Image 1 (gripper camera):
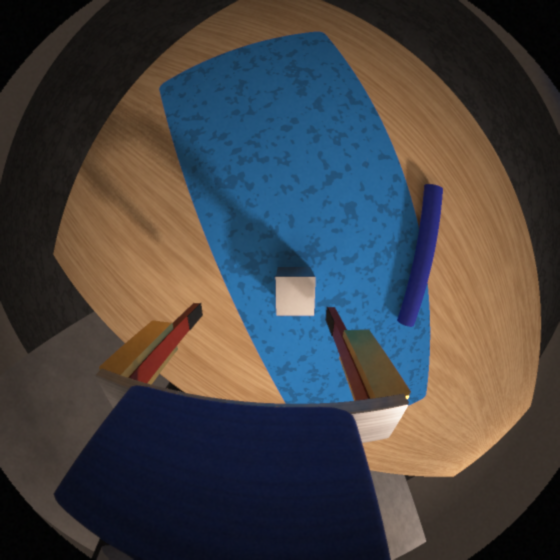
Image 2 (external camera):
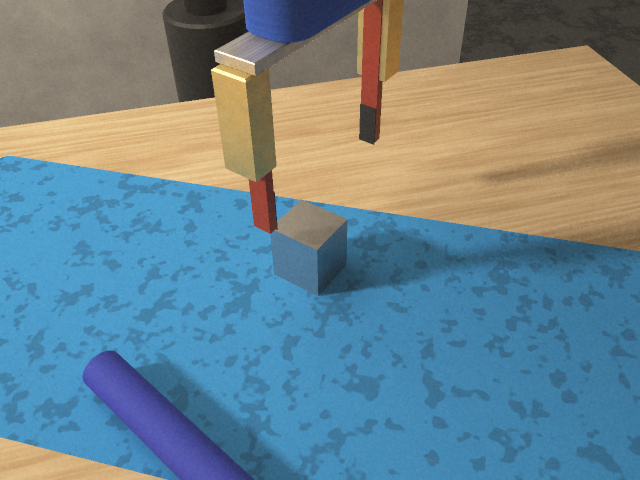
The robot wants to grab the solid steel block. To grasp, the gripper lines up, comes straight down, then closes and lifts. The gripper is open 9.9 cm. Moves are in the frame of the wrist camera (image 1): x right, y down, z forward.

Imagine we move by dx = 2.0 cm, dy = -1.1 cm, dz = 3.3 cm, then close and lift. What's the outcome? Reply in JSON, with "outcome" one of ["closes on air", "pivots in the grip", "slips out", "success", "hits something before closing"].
{"outcome": "success"}
